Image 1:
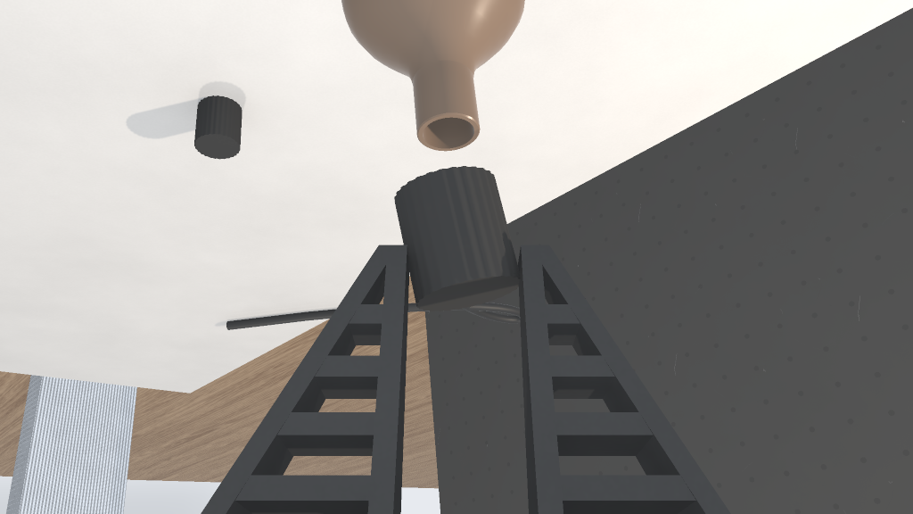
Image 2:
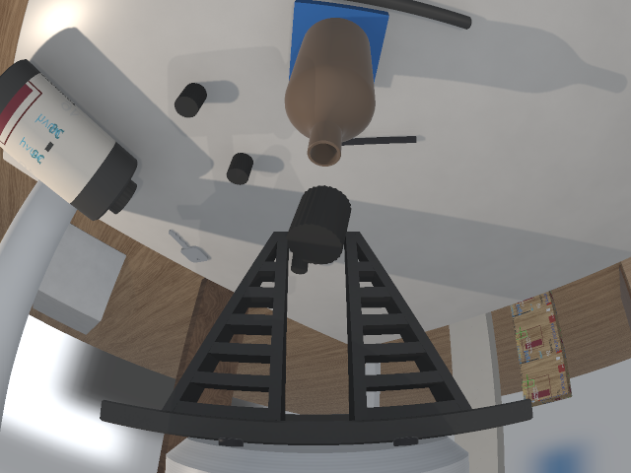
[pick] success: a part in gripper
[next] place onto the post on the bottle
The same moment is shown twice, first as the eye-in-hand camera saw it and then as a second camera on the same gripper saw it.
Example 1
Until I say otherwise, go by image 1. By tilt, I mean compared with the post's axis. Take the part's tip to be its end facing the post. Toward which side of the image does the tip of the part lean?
Left
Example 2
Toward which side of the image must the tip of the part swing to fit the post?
Right
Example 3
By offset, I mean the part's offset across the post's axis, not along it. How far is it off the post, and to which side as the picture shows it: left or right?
1.6 mm to the left
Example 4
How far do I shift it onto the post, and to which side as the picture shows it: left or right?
1.6 mm to the right
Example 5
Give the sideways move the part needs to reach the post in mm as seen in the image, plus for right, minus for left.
+1.6 mm
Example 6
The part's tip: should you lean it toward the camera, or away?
away
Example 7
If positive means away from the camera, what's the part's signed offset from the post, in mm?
-8.1 mm
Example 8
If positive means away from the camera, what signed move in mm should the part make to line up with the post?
+8.1 mm
